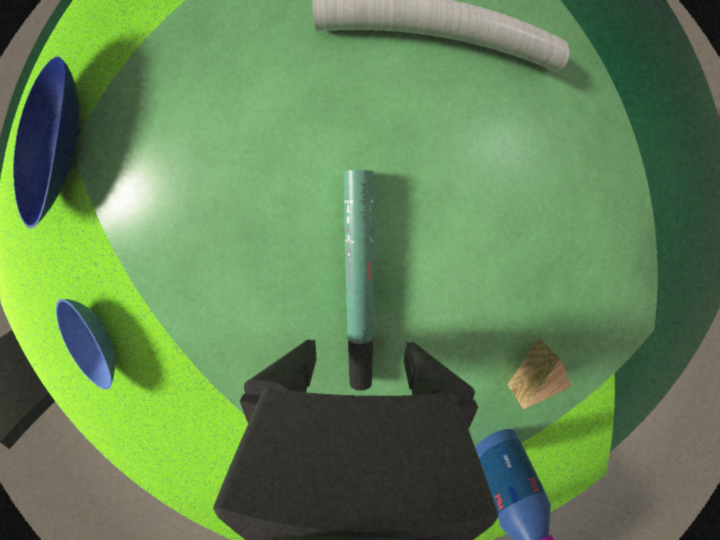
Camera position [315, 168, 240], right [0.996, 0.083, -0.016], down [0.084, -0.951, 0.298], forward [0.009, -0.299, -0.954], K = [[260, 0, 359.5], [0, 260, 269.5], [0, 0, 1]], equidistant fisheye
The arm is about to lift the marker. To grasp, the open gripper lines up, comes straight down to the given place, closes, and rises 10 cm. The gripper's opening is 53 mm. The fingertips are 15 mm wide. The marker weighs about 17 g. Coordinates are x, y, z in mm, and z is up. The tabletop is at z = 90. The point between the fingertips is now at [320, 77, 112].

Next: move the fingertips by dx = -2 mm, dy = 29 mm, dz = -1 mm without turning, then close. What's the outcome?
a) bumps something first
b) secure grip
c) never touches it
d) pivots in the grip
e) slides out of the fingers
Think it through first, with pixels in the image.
Open fingertips: [313, 305] and [409, 307]
Their height above the table: 21 mm
Way in: clear.
Between the pads: nothing. They close 5 mm short of it.
Answer: c

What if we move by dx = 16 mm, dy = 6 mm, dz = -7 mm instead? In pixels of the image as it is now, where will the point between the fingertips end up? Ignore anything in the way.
[387, 338]
